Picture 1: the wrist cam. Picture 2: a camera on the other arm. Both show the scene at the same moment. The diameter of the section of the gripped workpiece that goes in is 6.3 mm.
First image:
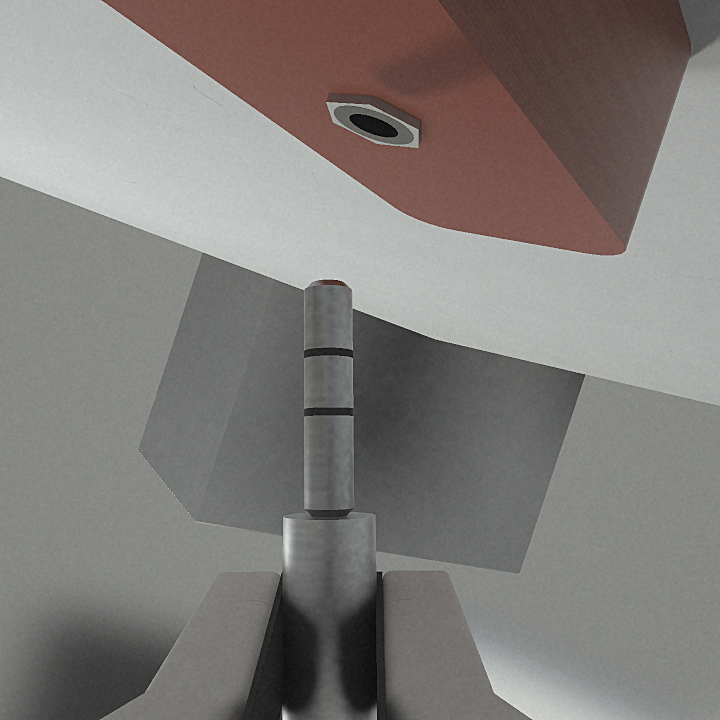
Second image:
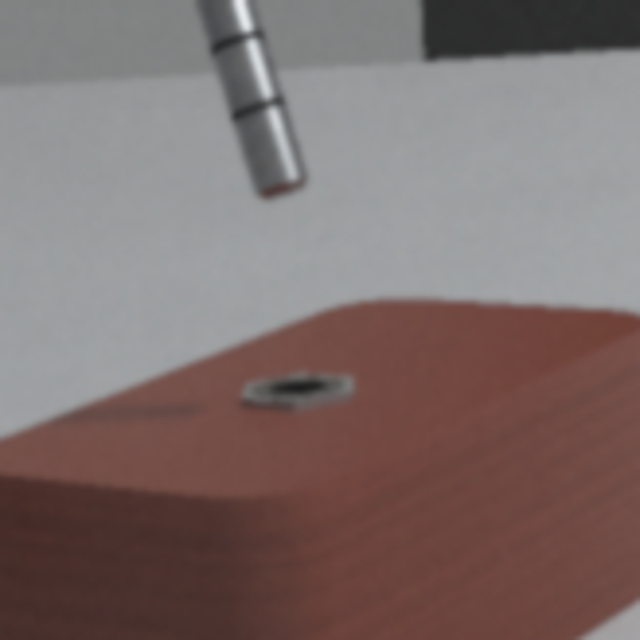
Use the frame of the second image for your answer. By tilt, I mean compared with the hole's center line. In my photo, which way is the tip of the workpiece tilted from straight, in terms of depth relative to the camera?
Toward the camera

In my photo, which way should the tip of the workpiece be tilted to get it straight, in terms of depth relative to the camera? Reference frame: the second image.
Away from the camera

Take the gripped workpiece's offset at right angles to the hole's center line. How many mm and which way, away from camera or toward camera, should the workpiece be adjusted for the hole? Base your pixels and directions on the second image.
1 mm toward the camera.

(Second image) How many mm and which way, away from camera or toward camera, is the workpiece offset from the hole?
1 mm away from the camera.

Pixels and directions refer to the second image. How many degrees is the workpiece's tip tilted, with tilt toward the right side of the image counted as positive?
14°
